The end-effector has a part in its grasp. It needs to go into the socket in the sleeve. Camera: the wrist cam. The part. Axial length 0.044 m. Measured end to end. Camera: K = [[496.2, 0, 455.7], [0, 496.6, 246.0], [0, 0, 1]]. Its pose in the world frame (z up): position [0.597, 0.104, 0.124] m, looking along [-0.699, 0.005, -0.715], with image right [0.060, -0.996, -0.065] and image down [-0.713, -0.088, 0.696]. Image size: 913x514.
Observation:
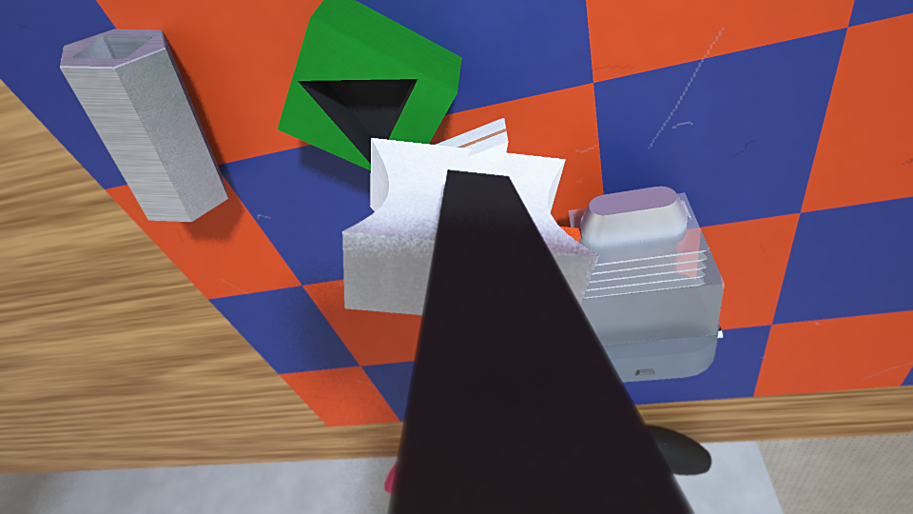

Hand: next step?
Swing the part's rear end 6° away from the camera, pivoting on its tip. Twist it 21° clockwise, as seen from its rear end. Shift the part 26.4 mm left and 5.6 mm towards the camera. Then guide it straight in.
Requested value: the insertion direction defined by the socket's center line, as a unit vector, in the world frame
[0.00, 0.00, -1.00]
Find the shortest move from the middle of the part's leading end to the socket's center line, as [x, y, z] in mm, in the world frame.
[10.5, 24.8, 0.0]
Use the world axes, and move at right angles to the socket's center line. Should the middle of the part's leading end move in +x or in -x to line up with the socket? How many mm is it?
10.5 mm +x
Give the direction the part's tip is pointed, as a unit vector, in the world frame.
[-0.10, 0.05, -0.99]
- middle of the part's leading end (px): [464, 162]
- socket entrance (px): [363, 112]
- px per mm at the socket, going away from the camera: 3.7
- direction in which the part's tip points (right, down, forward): [0.00, -0.62, 0.78]
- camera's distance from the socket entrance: 12.4 cm
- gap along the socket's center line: 1.8 mm
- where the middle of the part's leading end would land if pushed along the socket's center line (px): [464, 158]
